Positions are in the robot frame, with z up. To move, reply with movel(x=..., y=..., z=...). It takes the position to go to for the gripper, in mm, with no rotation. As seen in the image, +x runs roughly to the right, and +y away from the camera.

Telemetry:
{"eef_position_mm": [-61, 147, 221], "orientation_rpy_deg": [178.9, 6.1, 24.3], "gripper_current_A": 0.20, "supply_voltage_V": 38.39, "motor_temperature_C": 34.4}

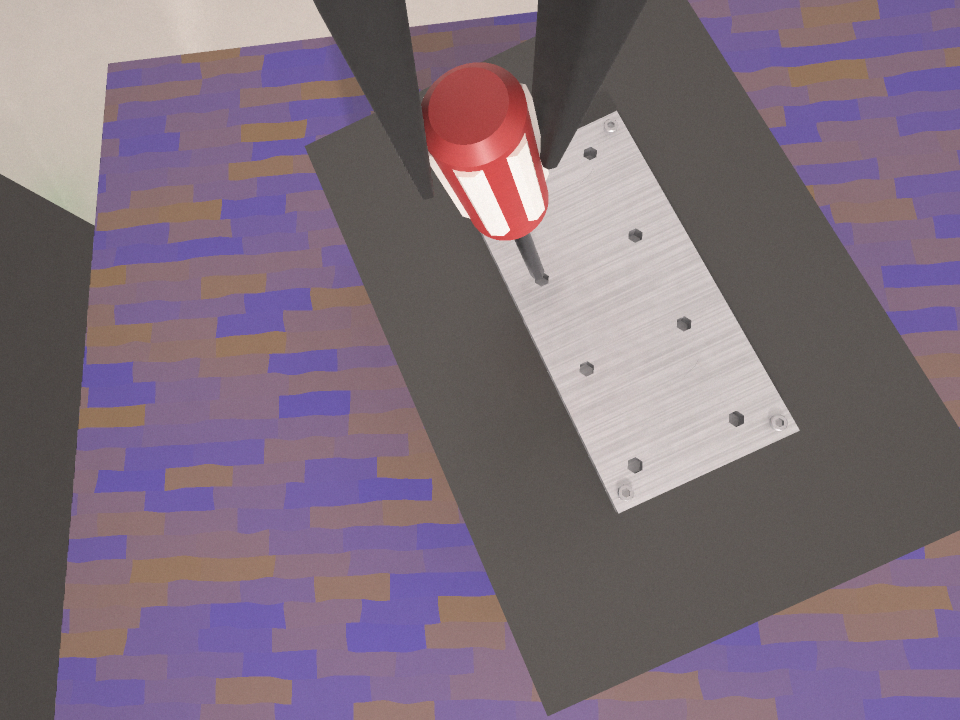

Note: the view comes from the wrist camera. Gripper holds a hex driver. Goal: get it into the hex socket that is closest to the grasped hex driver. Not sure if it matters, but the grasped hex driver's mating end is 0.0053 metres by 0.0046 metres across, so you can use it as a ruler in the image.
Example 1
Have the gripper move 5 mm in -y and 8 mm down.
movel(x=-61, y=142, z=213)
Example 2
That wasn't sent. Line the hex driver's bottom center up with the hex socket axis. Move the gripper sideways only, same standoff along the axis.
movel(x=-60, y=148, z=221)
